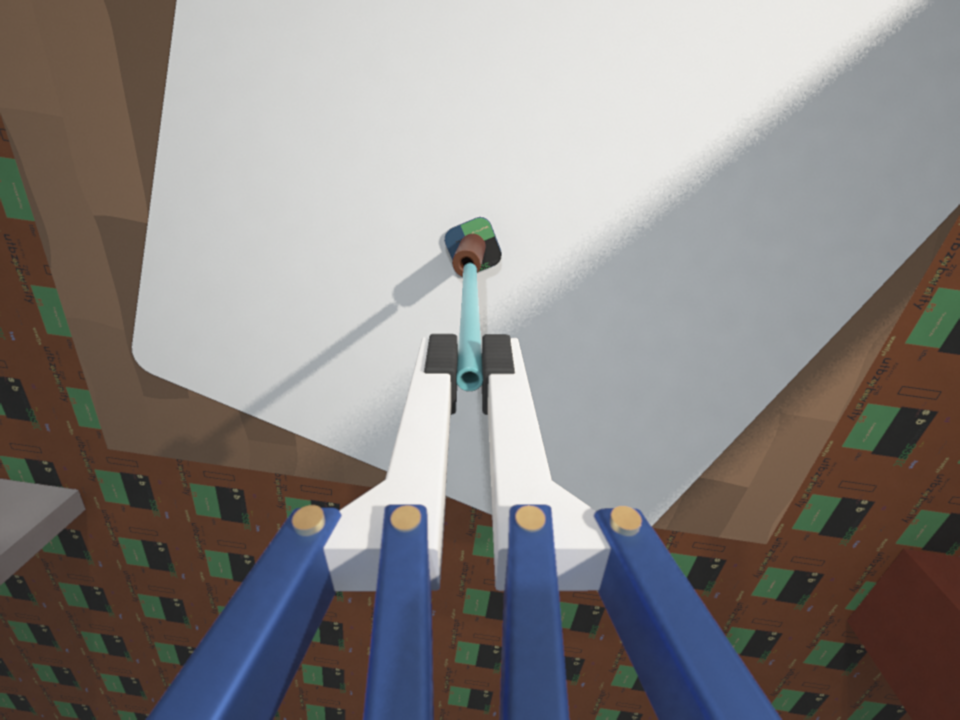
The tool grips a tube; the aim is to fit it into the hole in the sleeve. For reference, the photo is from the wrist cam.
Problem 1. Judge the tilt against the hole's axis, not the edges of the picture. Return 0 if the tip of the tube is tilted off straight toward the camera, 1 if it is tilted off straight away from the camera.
1
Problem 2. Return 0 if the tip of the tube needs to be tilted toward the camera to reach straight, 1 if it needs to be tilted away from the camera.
0
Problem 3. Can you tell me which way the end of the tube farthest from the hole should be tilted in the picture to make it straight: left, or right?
Left
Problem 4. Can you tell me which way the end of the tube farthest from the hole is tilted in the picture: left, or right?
Right
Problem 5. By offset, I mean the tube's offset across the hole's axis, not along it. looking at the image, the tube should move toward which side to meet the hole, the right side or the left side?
the left side
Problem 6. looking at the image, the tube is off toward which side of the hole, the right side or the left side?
the right side
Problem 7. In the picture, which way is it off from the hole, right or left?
right
